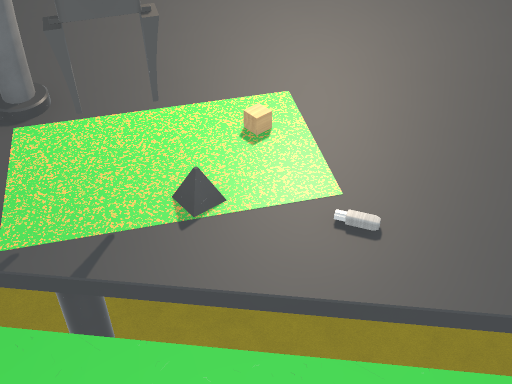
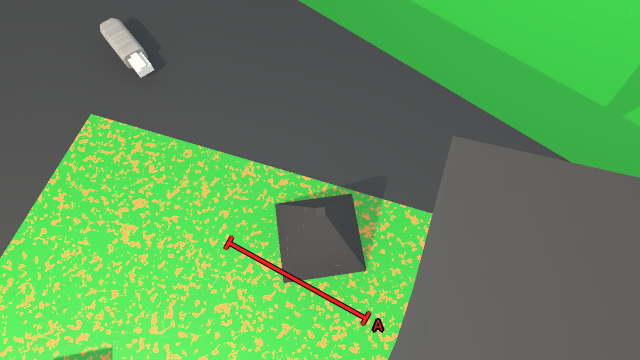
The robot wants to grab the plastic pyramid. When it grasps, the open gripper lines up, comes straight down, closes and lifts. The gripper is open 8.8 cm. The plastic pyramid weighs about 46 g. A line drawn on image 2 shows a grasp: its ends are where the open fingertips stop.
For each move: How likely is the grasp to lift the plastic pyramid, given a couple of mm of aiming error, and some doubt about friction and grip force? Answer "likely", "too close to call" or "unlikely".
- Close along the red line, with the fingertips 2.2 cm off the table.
unlikely
